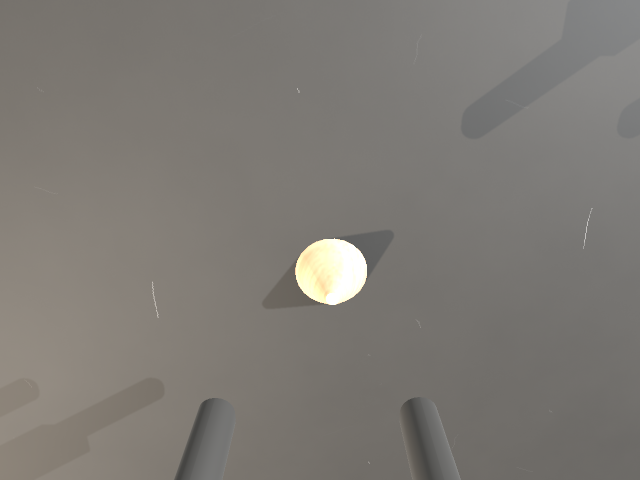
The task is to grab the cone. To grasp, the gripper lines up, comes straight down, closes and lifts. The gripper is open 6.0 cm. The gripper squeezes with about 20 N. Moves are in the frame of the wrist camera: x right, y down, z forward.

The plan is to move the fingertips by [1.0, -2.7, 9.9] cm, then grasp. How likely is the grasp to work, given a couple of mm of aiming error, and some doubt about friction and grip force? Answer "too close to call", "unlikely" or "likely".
unlikely
